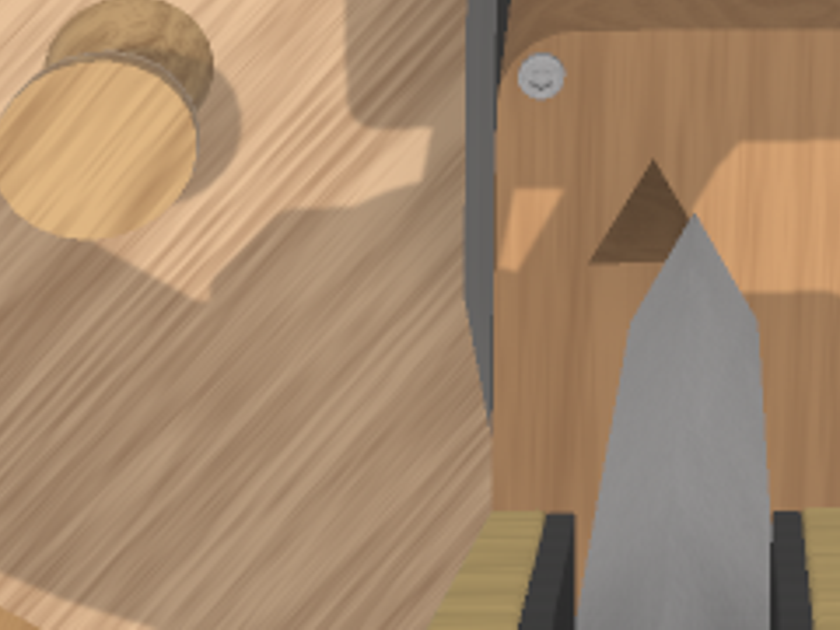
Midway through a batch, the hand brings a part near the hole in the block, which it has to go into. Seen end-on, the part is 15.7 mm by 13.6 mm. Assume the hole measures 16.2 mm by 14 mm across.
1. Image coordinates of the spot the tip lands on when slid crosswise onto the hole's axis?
(655, 258)
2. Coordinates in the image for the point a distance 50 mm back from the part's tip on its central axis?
(681, 494)
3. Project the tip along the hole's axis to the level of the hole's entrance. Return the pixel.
(688, 254)
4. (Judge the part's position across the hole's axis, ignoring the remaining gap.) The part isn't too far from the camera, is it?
Yes, it is.
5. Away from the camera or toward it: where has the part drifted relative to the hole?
Away from it
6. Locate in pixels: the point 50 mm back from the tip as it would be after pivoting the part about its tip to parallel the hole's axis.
(749, 571)
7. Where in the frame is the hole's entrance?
(651, 227)
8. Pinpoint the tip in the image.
(694, 285)
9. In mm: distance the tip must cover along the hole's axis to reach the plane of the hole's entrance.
8.2 mm
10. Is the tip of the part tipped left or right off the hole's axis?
Right
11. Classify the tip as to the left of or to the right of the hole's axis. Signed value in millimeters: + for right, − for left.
4.1
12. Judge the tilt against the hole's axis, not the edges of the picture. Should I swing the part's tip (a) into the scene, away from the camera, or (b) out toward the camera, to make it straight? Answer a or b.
b
